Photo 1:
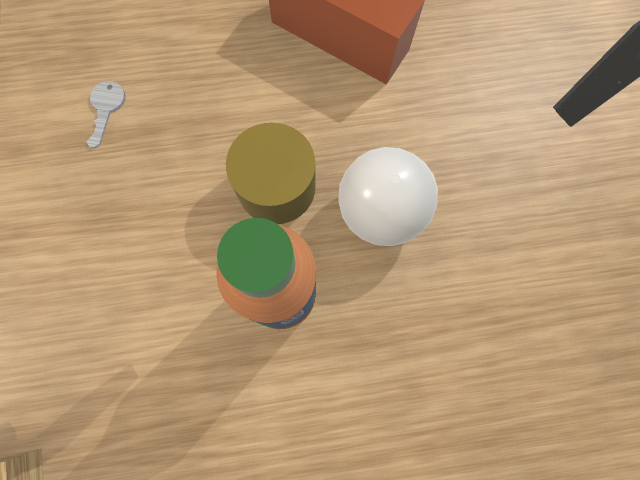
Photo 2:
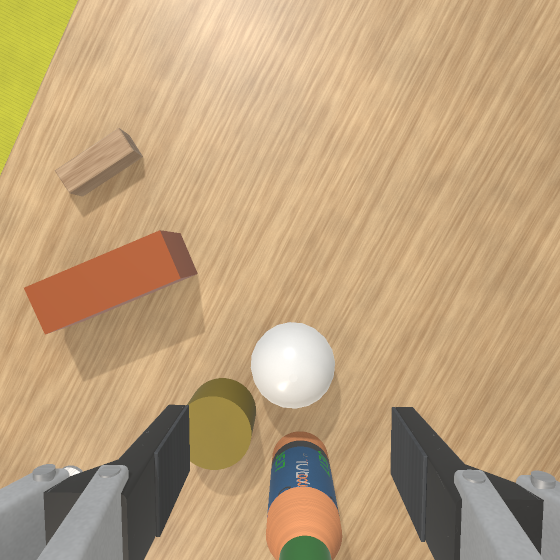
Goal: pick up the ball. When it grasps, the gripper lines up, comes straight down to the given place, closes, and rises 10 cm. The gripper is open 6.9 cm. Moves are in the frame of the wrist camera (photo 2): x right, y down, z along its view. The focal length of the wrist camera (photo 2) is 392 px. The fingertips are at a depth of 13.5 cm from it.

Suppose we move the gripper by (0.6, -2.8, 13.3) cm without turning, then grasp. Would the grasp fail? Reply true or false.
true

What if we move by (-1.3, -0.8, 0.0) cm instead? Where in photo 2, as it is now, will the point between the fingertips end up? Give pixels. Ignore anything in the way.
(250, 415)

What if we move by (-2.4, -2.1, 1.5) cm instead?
(226, 366)
